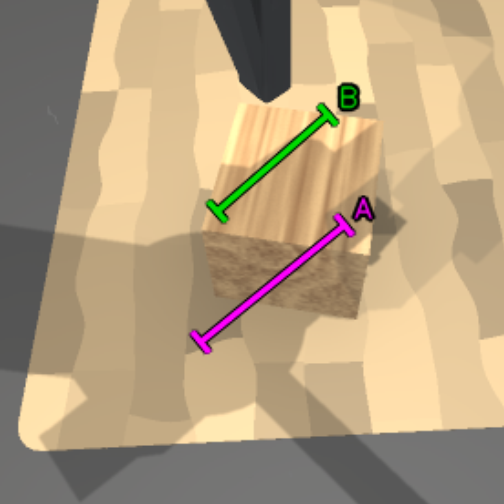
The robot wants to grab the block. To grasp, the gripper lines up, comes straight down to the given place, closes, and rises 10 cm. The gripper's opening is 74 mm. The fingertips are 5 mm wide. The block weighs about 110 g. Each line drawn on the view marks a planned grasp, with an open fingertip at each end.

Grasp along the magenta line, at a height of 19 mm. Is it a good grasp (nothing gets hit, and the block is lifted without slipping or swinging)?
No.
